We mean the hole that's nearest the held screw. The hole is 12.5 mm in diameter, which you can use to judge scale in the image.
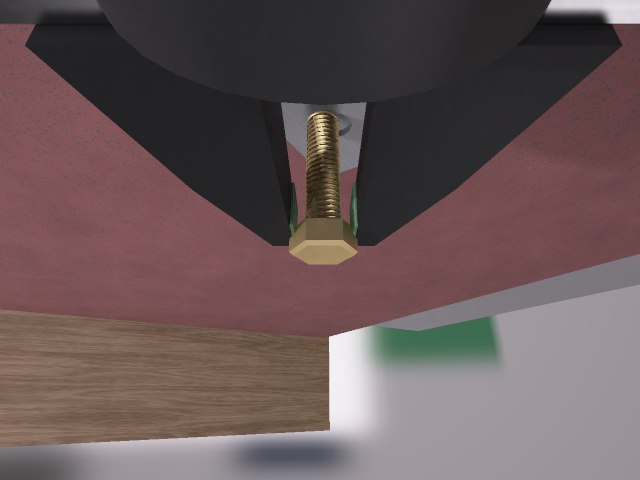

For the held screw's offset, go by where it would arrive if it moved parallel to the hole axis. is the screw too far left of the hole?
yes

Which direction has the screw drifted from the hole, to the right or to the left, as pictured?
It has drifted to the left.

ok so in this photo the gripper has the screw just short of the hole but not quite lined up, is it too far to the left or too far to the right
too far to the left

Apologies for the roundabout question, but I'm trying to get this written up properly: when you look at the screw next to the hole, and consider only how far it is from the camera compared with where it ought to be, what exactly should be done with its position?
Move it farther from the camera

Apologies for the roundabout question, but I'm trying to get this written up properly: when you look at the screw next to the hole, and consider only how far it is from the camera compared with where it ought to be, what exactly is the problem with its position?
It's too close to the camera
